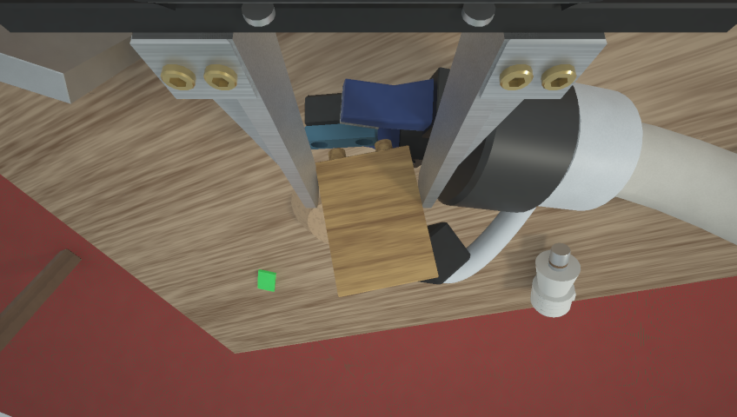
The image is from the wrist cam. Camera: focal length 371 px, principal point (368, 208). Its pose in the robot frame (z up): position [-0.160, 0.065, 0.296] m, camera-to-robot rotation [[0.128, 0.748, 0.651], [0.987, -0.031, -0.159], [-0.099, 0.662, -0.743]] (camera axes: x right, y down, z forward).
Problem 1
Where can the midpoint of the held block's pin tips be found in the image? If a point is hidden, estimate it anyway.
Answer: (359, 146)
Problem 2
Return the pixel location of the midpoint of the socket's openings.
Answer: (341, 143)
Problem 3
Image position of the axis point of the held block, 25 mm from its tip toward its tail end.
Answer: (369, 197)
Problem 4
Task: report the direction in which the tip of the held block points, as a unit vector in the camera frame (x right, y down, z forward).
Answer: [-0.19, -0.96, 0.19]
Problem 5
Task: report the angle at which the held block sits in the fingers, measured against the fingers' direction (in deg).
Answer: 96 degrees
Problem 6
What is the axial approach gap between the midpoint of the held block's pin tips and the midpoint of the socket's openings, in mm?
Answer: 4 mm
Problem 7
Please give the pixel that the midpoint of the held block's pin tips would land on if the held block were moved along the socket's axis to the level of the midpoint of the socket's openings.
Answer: (359, 138)
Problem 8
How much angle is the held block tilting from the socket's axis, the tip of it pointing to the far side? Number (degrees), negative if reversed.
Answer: 2
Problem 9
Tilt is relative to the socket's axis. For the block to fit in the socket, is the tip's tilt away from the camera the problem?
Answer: Yes
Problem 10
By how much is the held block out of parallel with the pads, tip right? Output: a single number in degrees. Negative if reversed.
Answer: -11
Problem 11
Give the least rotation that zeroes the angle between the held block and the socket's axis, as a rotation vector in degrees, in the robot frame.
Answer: [8, 0, -7]
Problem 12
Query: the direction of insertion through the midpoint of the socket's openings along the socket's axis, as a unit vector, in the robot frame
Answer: [-0.63, -0.01, -0.78]
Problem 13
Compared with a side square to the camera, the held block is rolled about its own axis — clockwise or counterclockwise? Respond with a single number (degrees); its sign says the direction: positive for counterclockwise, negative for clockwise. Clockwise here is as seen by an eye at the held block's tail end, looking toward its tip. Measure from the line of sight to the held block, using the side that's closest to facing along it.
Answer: -3
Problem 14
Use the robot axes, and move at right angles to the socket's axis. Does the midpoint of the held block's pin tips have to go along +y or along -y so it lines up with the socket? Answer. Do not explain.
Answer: -y
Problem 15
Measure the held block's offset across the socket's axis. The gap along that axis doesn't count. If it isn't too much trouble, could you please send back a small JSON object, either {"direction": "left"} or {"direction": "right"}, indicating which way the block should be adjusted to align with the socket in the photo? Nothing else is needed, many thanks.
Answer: {"direction": "left"}
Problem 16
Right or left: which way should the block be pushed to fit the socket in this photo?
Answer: It should be pushed to the left.
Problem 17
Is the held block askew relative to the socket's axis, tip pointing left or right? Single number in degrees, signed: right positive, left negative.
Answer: -10
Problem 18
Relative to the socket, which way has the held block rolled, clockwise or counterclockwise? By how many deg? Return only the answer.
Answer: Clockwise, 8 degrees
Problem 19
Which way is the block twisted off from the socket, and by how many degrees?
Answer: Clockwise, 8°
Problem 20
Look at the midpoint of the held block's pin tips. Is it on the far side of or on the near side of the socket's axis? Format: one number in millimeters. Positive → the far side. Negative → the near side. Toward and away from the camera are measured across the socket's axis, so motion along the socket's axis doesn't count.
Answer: -6
